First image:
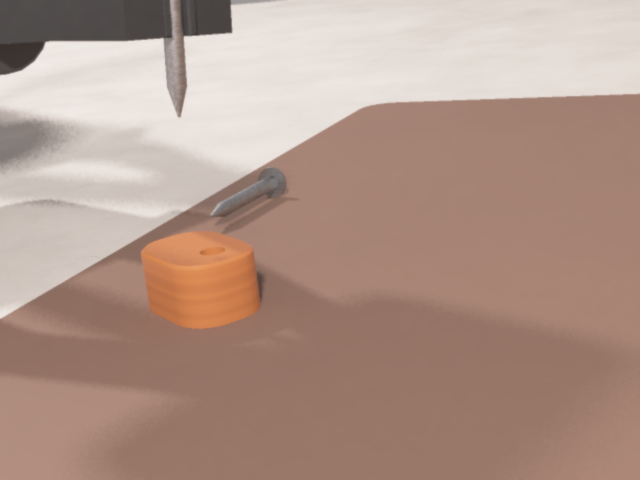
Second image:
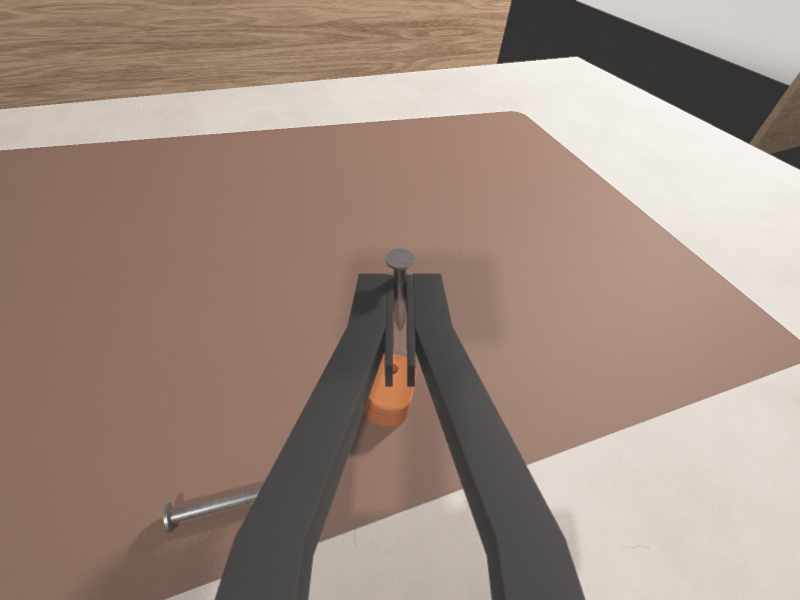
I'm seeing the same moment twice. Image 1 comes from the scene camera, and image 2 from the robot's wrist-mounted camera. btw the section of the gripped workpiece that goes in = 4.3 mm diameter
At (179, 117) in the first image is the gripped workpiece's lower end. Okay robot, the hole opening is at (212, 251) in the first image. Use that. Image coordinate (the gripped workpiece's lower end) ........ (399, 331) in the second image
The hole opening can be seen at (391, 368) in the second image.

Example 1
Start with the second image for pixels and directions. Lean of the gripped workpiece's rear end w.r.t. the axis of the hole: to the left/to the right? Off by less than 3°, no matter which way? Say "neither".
left

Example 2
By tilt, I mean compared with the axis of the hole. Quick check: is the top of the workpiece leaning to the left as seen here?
Yes.

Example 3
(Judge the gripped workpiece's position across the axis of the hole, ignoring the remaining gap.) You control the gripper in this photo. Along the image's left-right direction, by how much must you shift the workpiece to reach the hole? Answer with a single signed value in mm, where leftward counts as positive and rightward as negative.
+1 mm

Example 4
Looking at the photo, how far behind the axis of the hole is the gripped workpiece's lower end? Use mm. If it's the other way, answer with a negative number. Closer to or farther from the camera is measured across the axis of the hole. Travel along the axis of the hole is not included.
-4

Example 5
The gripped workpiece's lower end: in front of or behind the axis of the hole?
in front
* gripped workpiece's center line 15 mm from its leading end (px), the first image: (174, 45)
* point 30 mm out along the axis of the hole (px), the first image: (192, 115)
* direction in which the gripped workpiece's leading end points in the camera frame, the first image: [0.04, 0.97, 0.23]
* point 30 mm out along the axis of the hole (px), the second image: (398, 323)
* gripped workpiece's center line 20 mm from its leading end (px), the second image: (399, 294)
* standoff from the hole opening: 30 mm
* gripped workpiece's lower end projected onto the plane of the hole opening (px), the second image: (393, 375)
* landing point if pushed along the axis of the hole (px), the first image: (198, 249)

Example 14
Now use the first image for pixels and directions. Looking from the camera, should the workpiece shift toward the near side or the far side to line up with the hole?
Near side

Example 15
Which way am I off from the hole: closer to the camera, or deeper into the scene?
Deeper into the scene.

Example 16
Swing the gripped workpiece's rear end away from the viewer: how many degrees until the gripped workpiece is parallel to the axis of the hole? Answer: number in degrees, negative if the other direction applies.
-3

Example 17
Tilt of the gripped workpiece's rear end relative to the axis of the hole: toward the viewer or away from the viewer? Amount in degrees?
away, 3°

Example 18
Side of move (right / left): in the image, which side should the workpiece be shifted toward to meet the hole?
Right

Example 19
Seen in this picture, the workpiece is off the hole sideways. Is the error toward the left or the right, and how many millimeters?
Toward the left, 3 mm

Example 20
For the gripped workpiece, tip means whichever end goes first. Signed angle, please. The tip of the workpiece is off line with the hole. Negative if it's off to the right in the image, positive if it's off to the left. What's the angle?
4°

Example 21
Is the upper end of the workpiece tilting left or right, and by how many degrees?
Right, 4 degrees
